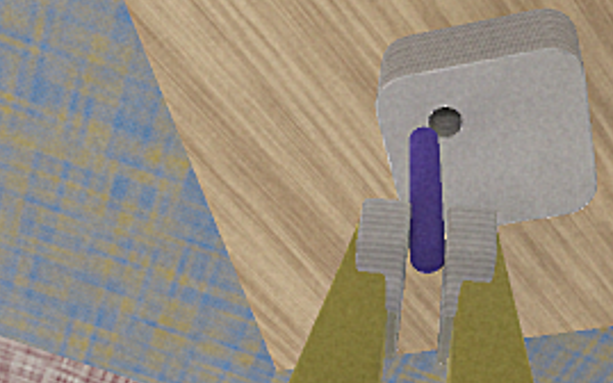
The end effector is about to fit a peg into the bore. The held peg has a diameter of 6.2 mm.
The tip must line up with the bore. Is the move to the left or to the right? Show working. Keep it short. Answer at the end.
Tip at (423, 139), bore at (445, 122)
Gap along the axis ≈ 2.6 mm
Pushed straight in, it lands at (424, 132)
Its miss has a component of 20.8 px to the left
Scale that way ≈ 4.87 px/mm
Offset = 20.8 / 4.87 = 4.3 mm
=> Right
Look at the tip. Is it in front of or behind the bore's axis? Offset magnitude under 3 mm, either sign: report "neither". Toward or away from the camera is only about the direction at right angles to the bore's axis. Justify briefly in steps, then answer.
Tip at (423, 139), bore at (445, 122)
Gap along the axis ≈ 2.6 mm
Pushed straight in, it lands at (424, 132)
Its miss has a component of 10.5 px away from the viewer
Scale that way ≈ 4.34 px/mm
Offset = 10.5 / 4.34 = 2.4 mm
=> neither
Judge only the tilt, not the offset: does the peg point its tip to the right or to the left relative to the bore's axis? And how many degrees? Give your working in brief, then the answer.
Tip at (423, 139)
30 mm back along its center line: (426, 215)
If it were straight, that would be at (418, 223)
The difference has a component of 7.4 px to the right
At about 5.52 px/mm, that's 7.4 / 5.52 = 1.3 mm
Its rear end leans asin(1.3 / 30) = 2° that way, so its tip points to the left
=> Left, 2°
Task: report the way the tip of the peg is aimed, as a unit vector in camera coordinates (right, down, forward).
[0.03, -0.62, 0.79]
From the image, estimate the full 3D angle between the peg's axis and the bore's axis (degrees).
4°
